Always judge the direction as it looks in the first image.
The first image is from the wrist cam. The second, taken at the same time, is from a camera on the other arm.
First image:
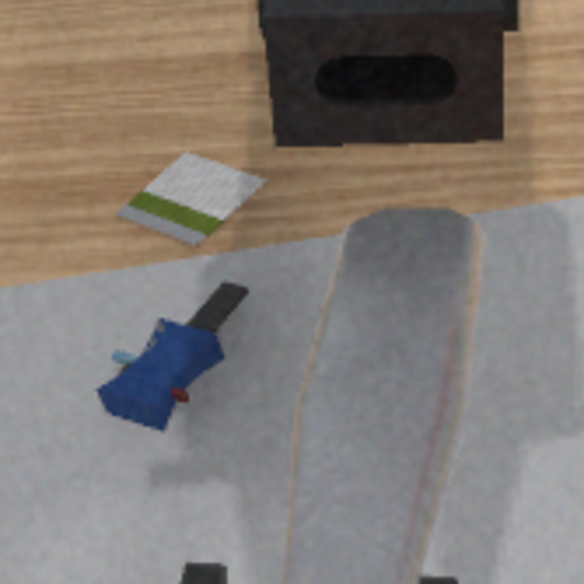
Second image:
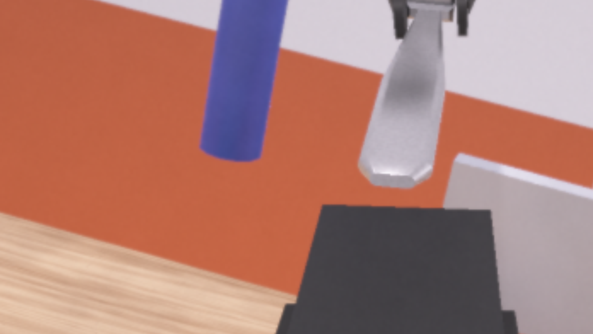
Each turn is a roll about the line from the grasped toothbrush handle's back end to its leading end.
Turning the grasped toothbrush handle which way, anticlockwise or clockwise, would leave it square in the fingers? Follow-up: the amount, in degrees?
7° clockwise
